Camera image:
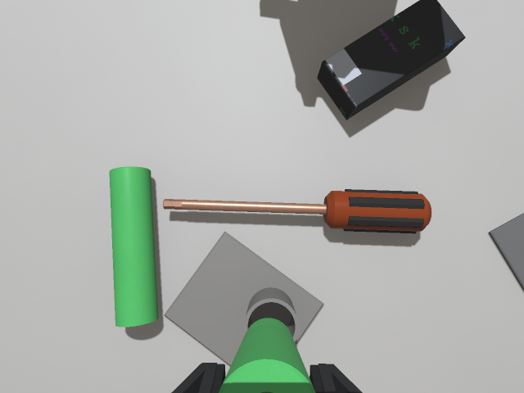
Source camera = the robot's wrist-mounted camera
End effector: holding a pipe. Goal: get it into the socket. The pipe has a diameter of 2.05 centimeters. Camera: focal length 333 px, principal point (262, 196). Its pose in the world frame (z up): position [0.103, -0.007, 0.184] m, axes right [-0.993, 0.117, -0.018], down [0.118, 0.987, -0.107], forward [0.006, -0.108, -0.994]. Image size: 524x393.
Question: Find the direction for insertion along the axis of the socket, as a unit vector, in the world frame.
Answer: [0.00, 0.00, -1.00]

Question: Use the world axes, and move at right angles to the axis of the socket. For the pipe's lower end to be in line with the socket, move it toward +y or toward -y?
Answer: -y

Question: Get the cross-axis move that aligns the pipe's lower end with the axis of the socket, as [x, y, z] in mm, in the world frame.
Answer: [-1.9, -4.5, 0.0]

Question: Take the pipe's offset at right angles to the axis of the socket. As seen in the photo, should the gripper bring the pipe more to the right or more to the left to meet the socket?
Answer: It should bring it more to the right.

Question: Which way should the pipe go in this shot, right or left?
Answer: It should go right.

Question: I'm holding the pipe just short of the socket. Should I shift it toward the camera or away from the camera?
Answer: I should shift it toward the camera.

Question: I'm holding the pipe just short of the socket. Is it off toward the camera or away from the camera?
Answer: It's off away from the camera.

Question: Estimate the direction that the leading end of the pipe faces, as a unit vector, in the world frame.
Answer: [0.01, 0.14, -0.99]

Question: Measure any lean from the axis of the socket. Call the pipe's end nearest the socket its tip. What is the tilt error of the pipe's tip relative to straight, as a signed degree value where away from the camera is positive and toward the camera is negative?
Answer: +8°

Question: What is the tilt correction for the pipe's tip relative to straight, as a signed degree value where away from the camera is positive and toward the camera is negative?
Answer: -8°
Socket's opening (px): (271, 326)
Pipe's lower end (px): (268, 344)
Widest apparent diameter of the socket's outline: 49 px
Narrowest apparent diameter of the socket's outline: 47 px
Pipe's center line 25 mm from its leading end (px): (268, 357)
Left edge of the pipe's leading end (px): (243, 344)
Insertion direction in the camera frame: [0.02, 0.11, 0.99]
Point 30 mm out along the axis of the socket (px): (272, 350)
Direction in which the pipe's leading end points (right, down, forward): [0.02, 0.25, 0.97]
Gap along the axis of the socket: 8.4 mm
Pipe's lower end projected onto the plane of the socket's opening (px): (268, 337)
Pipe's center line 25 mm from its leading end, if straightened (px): (268, 368)
